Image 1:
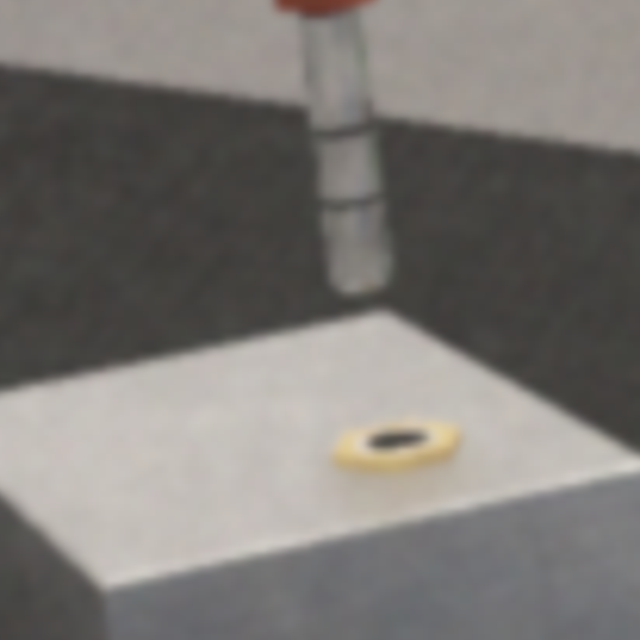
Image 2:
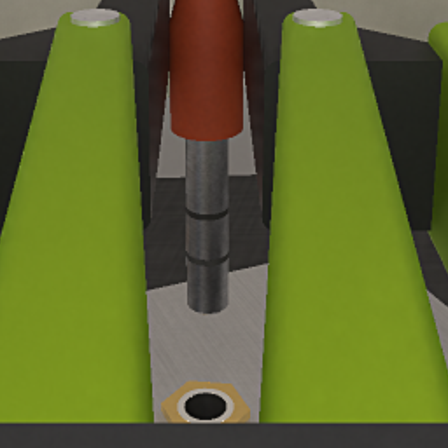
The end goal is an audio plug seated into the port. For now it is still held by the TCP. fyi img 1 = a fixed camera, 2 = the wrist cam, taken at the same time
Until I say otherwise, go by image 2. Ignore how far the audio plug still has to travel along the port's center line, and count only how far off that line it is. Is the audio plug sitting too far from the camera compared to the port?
Yes
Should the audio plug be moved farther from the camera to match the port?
No
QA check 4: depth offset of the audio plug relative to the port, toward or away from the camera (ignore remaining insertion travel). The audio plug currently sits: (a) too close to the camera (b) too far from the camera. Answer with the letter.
b
